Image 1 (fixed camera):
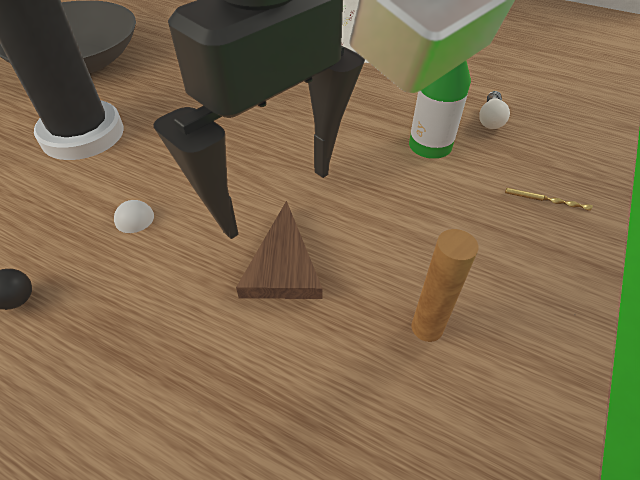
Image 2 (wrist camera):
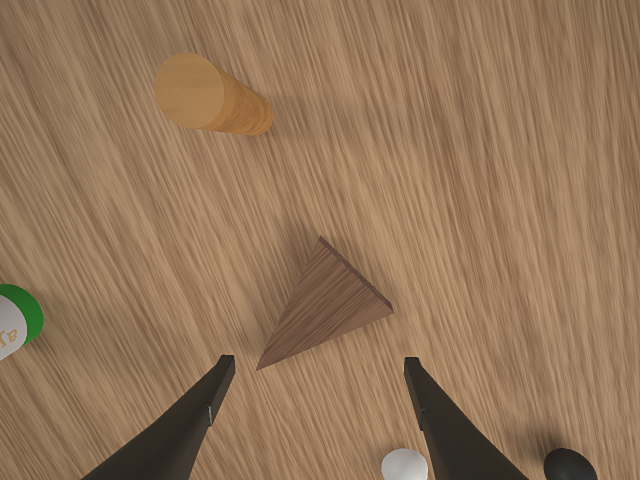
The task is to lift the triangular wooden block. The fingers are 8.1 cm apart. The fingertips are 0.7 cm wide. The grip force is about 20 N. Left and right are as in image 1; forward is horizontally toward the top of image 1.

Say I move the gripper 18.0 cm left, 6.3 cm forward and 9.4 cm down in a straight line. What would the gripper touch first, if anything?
The table
